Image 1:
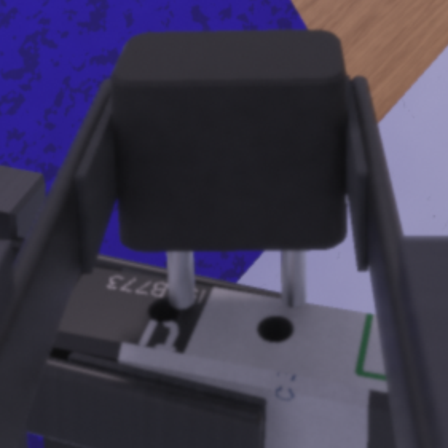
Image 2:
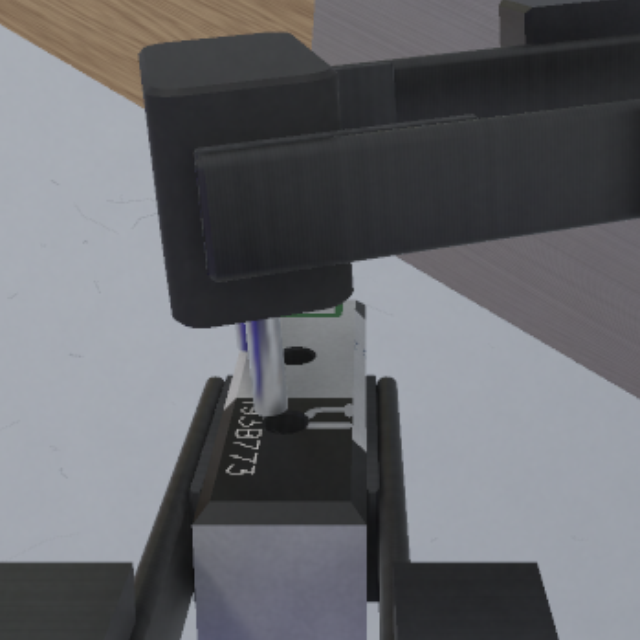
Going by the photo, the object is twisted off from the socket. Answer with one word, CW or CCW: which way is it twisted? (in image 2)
CCW
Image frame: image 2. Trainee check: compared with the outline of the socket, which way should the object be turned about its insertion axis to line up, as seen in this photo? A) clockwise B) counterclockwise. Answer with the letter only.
A
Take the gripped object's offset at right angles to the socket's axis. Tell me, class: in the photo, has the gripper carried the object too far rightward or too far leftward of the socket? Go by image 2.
It has carried it too far leftward.
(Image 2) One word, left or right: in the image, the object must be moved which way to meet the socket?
right
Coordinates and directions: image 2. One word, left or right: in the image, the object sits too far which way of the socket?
left
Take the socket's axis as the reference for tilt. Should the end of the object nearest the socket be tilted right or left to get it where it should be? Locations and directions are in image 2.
left
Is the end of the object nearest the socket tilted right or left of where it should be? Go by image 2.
right
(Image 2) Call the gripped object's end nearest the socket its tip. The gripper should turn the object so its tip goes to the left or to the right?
So the tip goes to the left.
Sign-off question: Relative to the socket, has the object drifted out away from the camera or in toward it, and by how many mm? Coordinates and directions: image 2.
Out away from the camera, 2 mm
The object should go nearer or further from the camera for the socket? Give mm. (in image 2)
Nearer, 2 mm.
